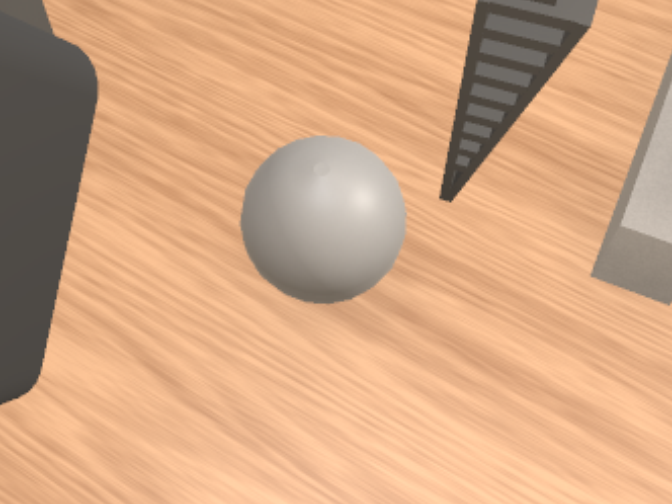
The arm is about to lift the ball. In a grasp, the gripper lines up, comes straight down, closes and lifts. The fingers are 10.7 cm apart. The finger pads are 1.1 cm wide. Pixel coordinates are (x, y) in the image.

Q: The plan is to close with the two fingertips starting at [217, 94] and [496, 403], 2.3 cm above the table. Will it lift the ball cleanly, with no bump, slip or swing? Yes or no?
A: Yes
